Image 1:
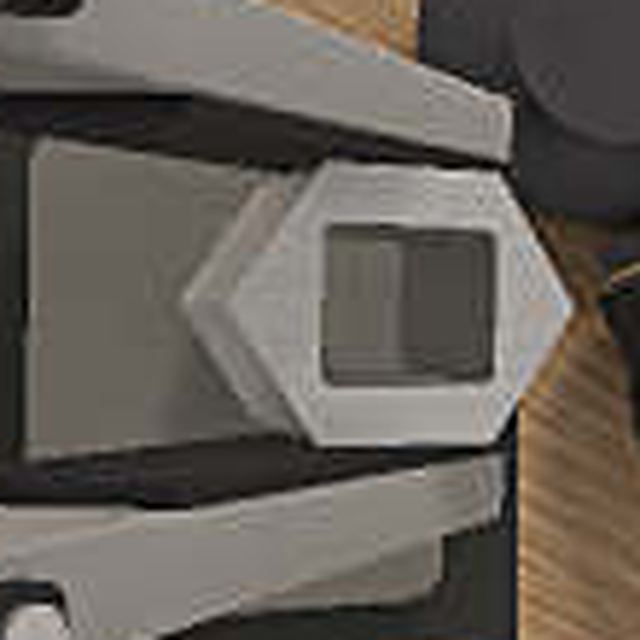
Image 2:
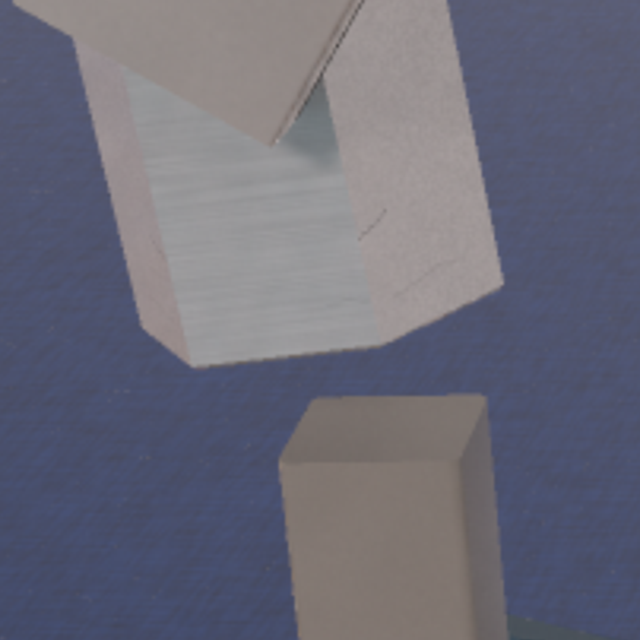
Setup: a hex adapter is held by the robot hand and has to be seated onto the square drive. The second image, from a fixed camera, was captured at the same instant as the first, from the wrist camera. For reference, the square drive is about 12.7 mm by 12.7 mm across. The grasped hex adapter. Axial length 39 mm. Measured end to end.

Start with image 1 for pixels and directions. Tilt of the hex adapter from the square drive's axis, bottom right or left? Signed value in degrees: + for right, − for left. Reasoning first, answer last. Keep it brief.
Bottom at [328, 304]
30 mm back along its center line: [389, 305]
If it were straight, that would be at [344, 289]
The difference has a component of 45.6 px right
At about 13.13 px/mm, that's 45.6 / 13.13 = 3.5 mm
Its back end leans asin(3.5 / 30) = 7° that way, so its bottom points left
So: -7
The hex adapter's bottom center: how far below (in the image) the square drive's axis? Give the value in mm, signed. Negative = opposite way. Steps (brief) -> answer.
Bottom at [328, 304], square drive at [281, 280]
Gap along the axis ≈ 8.1 mm
Pushed straight on, it lands at [325, 307]
Its miss has a component of 25.4 px down in the image
Scale that way ≈ 9.54 px/mm
Offset = 25.4 / 9.54 = 2.7 mm
So: 2.7
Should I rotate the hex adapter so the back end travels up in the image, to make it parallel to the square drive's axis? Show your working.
Bottom at [328, 304]
30 mm back along its center line: [389, 305]
If it were straight, that would be at [344, 289]
The difference has a component of 14.9 px down in the image
At about 11.73 px/mm, that's 14.9 / 11.73 = 1.3 mm
Its back end leans asin(1.3 / 30) = 2° that way, so its bottom points up in the image
So: Yes
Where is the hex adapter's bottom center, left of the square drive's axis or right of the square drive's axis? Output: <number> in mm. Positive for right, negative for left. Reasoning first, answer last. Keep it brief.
Bottom at [328, 304], square drive at [281, 280]
Gap along the axis ≈ 8.1 mm
Pushed straight on, it lands at [325, 307]
Its miss has a component of 44.6 px right
Scale that way ≈ 10.87 px/mm
Offset = 44.6 / 10.87 = 4.1 mm
So: 4.1
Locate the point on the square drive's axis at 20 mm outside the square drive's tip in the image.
[285, 269]
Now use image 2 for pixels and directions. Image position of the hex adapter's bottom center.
[324, 310]
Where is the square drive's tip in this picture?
[384, 428]
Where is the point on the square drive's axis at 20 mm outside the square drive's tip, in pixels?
[358, 163]
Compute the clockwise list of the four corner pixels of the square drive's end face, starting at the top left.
[313, 397], [488, 394], [459, 460], [275, 463]
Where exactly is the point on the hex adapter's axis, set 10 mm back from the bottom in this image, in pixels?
[294, 176]
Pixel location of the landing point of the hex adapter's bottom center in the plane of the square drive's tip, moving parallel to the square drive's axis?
[335, 415]
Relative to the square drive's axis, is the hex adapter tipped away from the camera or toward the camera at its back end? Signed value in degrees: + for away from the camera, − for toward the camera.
4
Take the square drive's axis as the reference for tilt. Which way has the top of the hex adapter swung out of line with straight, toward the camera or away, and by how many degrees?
Away from the camera, 4°
